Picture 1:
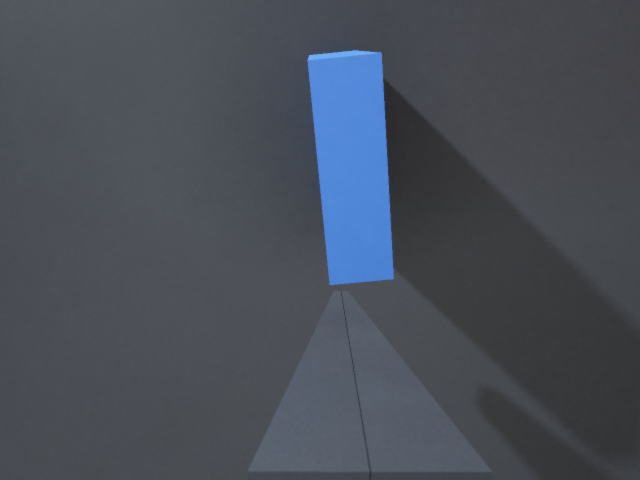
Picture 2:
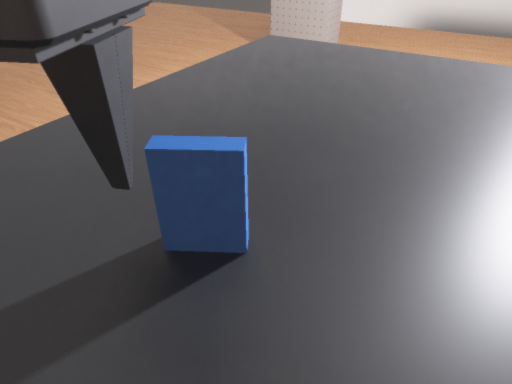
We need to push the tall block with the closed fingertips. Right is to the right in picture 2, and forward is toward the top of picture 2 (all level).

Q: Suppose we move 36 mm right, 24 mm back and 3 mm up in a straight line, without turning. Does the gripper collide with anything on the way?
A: Yes.
